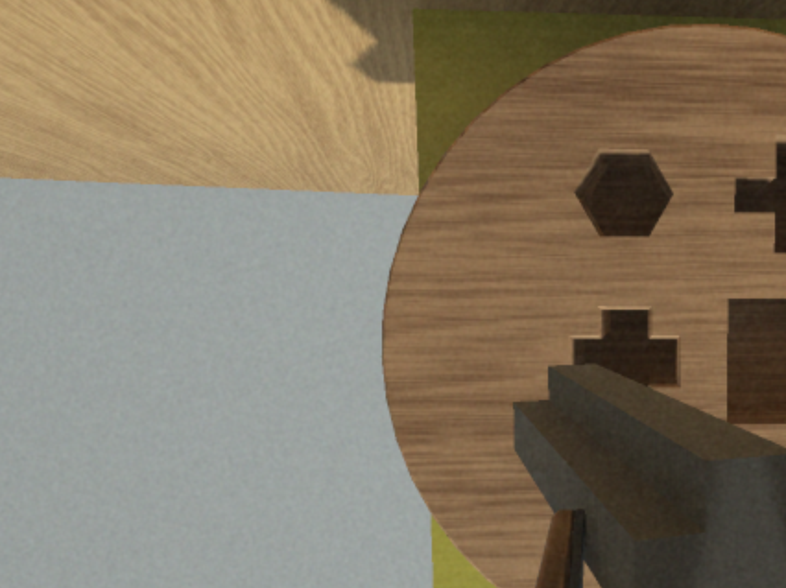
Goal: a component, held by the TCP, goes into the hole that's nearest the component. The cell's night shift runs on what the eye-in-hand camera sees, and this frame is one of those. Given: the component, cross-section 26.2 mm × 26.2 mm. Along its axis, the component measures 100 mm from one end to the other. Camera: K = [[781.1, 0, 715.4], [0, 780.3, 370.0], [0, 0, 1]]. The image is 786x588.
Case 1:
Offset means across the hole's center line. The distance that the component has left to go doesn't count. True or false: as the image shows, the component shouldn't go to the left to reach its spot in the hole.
True
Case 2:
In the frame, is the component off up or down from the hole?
down
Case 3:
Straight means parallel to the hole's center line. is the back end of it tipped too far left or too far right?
right
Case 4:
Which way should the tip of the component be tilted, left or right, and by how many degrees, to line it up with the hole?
Right, 17 degrees
